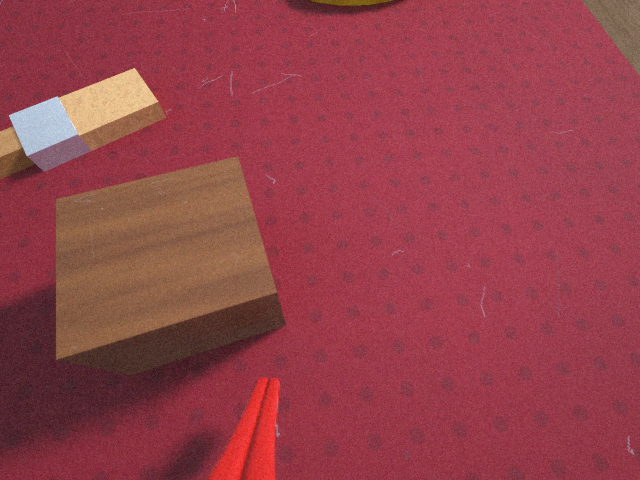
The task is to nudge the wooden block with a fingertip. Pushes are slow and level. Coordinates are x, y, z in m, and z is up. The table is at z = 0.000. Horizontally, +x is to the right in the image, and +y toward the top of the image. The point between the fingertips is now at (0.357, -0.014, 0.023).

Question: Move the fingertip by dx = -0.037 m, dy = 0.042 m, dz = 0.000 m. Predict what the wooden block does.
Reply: It slides along with almost no turn.
